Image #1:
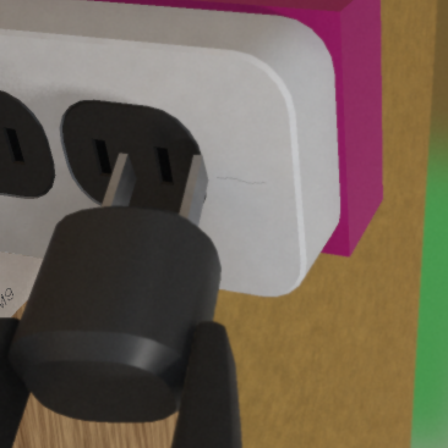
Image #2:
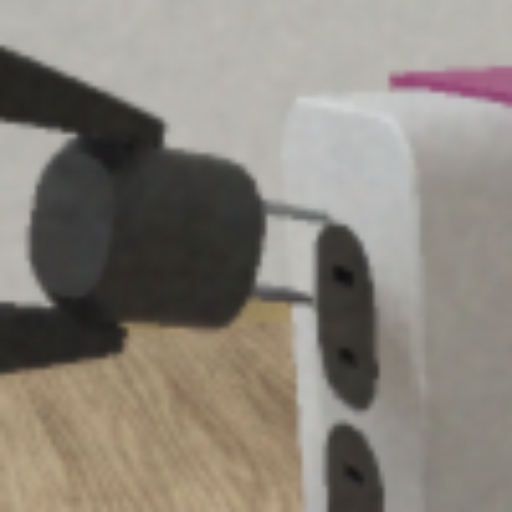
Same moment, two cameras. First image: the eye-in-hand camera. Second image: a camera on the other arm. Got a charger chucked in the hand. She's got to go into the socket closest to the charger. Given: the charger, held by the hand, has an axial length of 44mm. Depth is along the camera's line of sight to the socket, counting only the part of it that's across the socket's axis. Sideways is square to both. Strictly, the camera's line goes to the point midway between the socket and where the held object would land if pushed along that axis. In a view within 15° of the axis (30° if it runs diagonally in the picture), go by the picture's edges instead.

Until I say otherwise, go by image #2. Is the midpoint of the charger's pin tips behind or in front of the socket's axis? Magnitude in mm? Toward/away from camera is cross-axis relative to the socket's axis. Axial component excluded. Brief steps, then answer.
Image #2: tip at [309, 256], socket at [345, 317]
Image #1: tip at [165, 165], socket at [132, 162]
Let g be the gap along the axis, d the offset away from image #2's camera, and s the offset downward in image #2
s ≈ -9.9 mm
In image #2 it looks 4.1 mm out along the axis: 0.93 g + 0.38 d + 0.01 s = 4.1
In image #1 it looks 3.9 mm across the axis (down is positive): -0.89 d - 0.46 s = 3.9
Solving: g = 4.2 mm, d = 0.7 mm
=> Behind, 0.7 mm
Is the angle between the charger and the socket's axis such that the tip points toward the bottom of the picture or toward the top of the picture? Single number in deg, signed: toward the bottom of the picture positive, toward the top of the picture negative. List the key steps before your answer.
Tip at [309, 256]
30 mm back along its center line: [151, 235]
If it were straight, that would be at [117, 277]
The difference has a component of 36.3 px toward the top of the picture
At about 7.04 px/mm, that's 36.3 / 7.04 = 5.2 mm
Its back end leans asin(5.2 / 30) = 10° that way, so its tip points toward the bottom of the picture
=> 10
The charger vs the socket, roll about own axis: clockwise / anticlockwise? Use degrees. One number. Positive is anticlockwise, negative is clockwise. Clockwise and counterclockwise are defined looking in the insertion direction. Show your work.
Across its tip, its midline runs from [300, 301] to [318, 210]
Matched to the socket, that would run from [302, 302] to [316, 210]
So it's rolled about 4° clockwise
=> -4
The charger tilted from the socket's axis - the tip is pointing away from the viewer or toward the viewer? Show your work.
If it were straight, the charger would be seen about 69° from end-on
It's seen about 48° from end-on
Its back end leans 69 - 48 = 21° toward the viewer, so its tip points away from the viewer
=> Away
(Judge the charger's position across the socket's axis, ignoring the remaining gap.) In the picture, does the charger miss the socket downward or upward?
It misses upward in the picture.
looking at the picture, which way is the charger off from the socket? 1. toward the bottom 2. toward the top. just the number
2
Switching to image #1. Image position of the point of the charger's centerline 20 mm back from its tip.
[139, 257]
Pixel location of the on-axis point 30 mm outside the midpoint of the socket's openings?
[24, 249]
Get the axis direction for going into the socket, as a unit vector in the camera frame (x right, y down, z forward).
[0.27, -0.51, 0.82]
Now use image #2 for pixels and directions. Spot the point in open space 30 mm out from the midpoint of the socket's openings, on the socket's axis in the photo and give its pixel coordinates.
[156, 340]
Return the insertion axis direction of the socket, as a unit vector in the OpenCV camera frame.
[0.86, -0.16, 0.48]
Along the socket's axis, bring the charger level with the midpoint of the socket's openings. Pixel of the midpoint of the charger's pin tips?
[334, 253]
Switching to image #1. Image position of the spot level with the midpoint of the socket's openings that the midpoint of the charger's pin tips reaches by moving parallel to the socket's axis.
[177, 155]
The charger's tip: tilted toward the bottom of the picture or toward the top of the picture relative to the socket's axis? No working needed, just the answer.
Up
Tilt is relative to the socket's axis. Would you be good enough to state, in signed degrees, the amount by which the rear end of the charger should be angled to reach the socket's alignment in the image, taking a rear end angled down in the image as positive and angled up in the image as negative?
-24°
